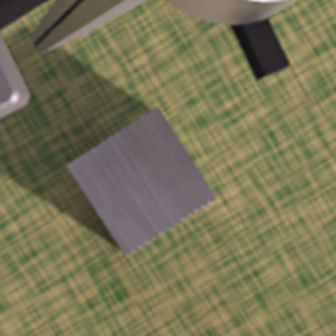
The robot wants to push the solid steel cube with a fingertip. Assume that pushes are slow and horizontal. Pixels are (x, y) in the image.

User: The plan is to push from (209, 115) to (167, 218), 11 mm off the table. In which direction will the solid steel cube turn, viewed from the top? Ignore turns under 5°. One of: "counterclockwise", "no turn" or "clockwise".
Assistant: clockwise
